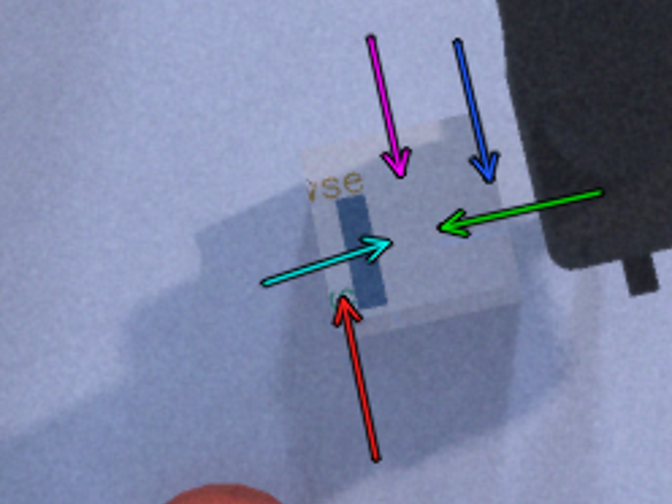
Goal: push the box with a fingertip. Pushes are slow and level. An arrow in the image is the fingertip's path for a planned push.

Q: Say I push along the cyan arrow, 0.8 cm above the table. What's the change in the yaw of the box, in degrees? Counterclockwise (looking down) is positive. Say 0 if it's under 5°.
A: 0
